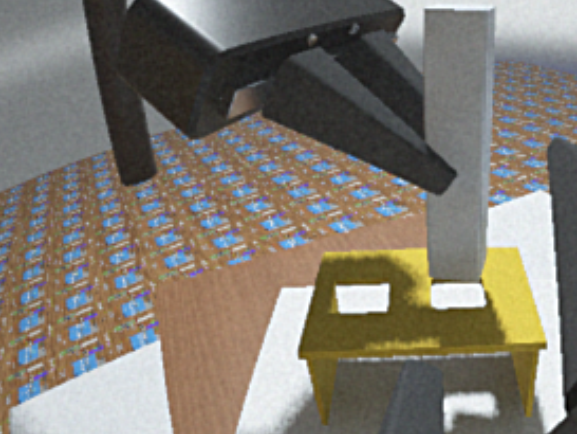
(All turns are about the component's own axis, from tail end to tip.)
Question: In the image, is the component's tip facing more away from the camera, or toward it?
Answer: away
